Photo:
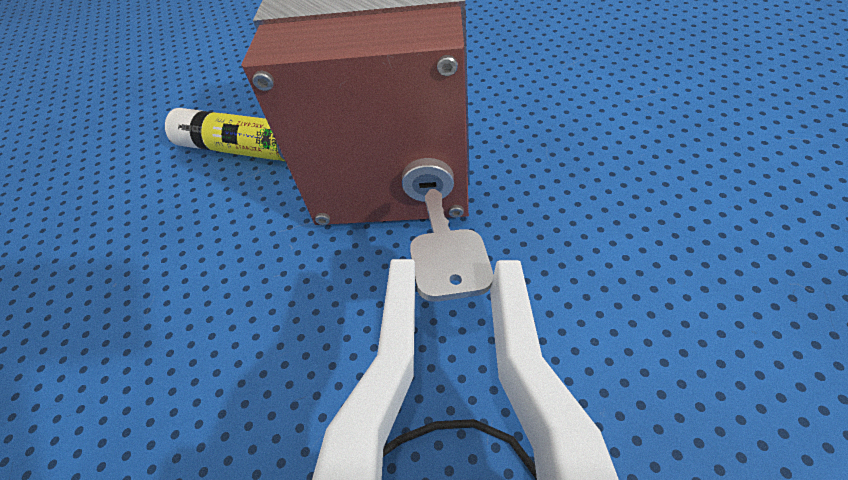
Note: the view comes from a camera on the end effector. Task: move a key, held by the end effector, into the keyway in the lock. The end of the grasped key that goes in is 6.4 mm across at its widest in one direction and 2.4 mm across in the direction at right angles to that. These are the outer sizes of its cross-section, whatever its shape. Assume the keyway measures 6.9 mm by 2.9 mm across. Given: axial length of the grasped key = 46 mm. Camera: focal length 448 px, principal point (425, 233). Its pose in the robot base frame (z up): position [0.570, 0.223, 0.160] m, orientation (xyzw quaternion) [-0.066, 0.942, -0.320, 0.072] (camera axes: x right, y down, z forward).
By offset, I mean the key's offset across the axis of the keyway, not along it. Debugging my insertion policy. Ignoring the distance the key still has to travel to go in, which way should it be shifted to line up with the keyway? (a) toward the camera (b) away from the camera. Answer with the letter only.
b

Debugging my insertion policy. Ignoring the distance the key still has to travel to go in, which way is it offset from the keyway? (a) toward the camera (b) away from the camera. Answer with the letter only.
a

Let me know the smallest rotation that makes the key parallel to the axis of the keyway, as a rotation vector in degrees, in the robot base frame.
[0, 0, -10]

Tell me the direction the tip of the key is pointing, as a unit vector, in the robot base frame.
[0.34, -0.94, -0.01]

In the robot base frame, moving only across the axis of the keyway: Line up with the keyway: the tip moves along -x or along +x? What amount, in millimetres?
2.2 mm +x

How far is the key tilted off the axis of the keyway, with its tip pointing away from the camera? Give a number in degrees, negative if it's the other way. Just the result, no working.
1

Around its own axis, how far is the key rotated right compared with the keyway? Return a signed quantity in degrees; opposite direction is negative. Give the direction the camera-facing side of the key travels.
6

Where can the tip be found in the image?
(432, 191)

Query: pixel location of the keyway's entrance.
(427, 185)

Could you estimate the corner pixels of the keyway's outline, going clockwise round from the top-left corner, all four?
(418, 183), (436, 181), (436, 187), (419, 188)

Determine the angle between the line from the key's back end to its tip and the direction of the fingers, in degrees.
10

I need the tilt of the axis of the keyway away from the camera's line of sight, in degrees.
46

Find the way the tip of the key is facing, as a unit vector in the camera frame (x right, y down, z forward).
[-0.17, -0.76, 0.62]

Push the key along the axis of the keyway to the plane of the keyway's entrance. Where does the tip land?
(432, 174)
